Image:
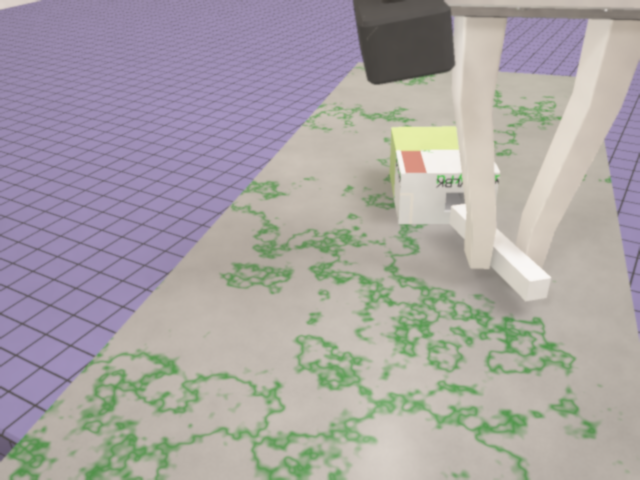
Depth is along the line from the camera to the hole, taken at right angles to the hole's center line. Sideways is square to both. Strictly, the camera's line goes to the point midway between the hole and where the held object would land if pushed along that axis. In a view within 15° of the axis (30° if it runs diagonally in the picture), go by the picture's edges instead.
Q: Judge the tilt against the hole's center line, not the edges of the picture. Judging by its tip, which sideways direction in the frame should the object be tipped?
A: Right
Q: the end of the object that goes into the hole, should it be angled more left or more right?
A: right
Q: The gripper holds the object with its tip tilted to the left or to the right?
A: The tip is tilted to the left.
